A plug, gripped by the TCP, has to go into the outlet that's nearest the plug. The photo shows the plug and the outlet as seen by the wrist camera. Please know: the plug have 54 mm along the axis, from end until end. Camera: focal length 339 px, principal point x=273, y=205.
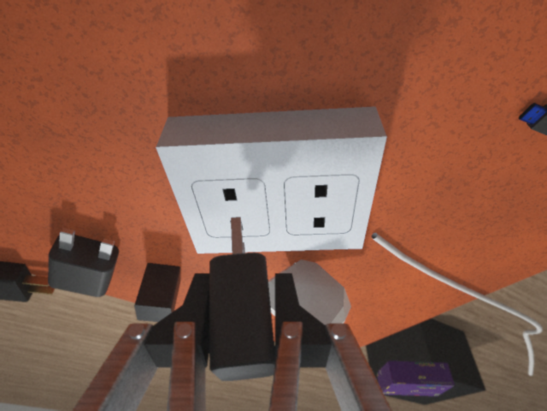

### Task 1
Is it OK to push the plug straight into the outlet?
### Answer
Not yet. Tilt the plug's rear end 8° left and 9° towards the camera, pivoting on its leading end. Twist it 4° counterclockwise, as seen from its rear end. Shift the plug 3.3 mm left and 7.8 mm away from the camera. Then guide it straight in.
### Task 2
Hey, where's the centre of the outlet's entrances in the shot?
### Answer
x=233, y=210
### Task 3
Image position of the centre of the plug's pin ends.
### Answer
x=238, y=233
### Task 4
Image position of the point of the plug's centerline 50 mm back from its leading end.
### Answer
x=244, y=359
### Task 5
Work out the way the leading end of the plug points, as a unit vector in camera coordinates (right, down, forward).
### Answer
[-0.10, -0.84, 0.54]
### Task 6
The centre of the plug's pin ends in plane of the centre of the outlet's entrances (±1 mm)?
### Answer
No
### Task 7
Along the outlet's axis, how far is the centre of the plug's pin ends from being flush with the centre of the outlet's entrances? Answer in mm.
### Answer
19.3 mm
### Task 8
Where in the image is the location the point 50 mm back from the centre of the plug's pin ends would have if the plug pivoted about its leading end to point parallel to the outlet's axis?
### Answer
x=226, y=353
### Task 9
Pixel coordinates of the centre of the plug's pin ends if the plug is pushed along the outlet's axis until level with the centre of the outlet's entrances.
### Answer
x=241, y=200
